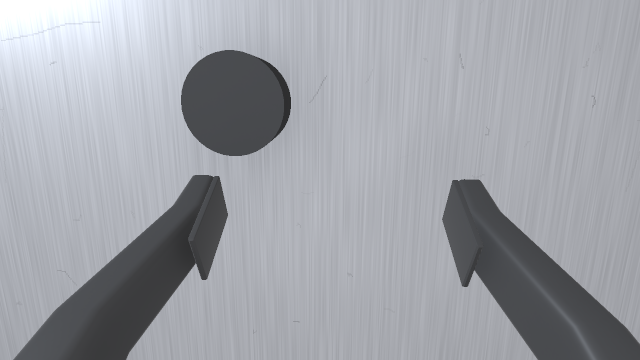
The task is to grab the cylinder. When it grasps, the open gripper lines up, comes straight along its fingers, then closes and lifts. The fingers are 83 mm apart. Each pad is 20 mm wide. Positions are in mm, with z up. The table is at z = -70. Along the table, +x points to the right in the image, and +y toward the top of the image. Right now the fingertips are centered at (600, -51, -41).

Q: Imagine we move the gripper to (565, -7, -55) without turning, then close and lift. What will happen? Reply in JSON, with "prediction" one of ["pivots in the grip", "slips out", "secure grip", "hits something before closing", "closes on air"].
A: {"prediction": "secure grip"}
